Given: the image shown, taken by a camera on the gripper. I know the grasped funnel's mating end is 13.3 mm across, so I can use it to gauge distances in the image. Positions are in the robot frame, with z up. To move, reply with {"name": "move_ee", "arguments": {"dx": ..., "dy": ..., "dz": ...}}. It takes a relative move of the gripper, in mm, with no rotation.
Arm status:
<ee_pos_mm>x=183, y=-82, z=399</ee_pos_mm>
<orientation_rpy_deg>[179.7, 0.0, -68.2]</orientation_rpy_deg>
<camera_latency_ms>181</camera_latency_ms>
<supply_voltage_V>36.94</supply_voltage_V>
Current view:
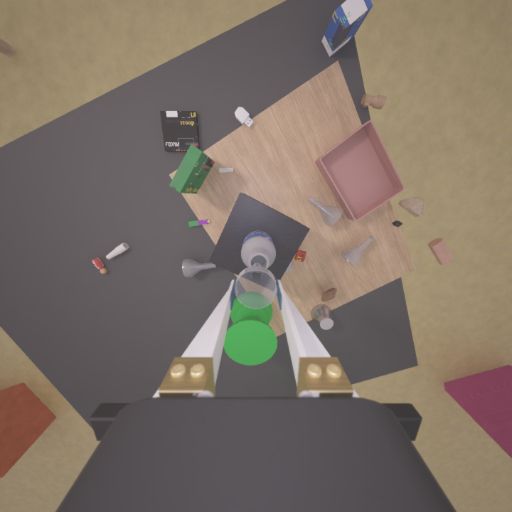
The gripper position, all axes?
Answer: x=183, y=-82, z=399
